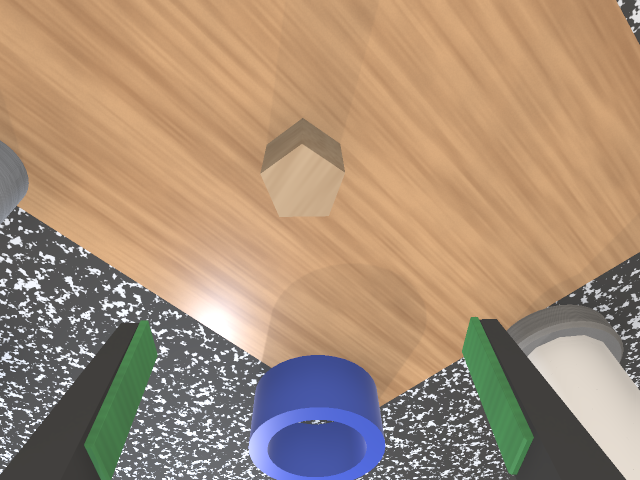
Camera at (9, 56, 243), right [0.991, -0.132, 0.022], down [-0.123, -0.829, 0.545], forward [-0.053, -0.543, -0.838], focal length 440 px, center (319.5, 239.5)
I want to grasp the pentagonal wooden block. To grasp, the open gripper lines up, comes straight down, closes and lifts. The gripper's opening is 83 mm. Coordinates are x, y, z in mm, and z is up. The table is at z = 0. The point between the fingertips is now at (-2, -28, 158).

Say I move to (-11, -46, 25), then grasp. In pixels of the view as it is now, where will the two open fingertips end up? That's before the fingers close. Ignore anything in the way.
(222, 182) and (374, 181)

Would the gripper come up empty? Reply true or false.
false
